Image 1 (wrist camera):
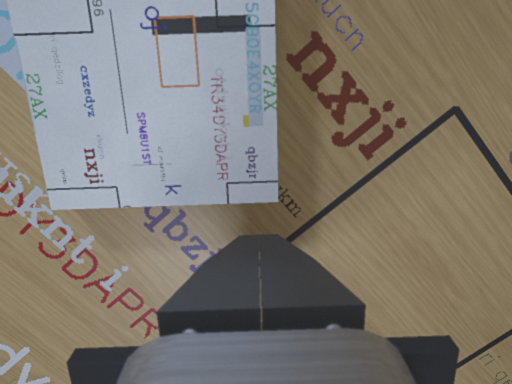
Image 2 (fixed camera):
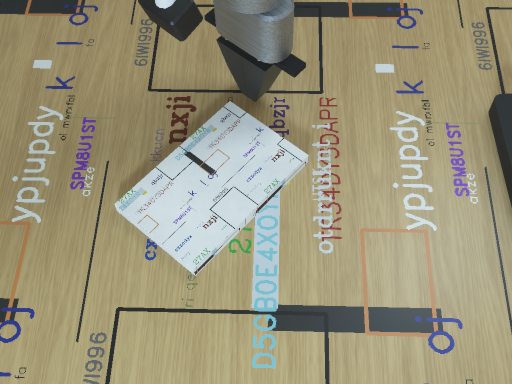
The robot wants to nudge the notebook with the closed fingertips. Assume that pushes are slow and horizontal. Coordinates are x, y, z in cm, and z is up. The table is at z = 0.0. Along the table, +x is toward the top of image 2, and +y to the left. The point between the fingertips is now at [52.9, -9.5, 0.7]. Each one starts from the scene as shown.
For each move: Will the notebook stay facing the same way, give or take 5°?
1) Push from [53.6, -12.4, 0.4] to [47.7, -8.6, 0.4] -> Yes
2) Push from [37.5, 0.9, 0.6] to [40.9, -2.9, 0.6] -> Yes
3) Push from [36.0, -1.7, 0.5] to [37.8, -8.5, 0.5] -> No
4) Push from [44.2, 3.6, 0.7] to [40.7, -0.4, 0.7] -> No
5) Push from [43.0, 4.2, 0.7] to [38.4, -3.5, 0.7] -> No
